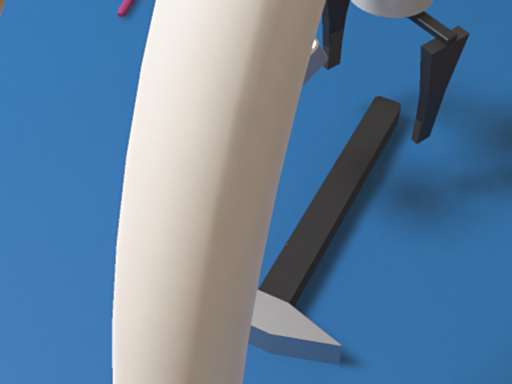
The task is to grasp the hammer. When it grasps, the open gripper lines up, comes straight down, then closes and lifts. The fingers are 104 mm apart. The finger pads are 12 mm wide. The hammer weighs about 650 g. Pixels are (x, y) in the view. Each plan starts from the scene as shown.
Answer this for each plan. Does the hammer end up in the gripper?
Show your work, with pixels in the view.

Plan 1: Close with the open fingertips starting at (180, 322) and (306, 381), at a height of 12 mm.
Way in: clear.
Between the pads: nothing. They close 7 mm to the side of it.
Answer: No

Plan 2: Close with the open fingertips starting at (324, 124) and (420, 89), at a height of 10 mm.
Way in: clear.
The fingers overlap it by 12 mm from their tips.
They meet a corner or a slope.
That's too steep for friction to hold.
Answer: No
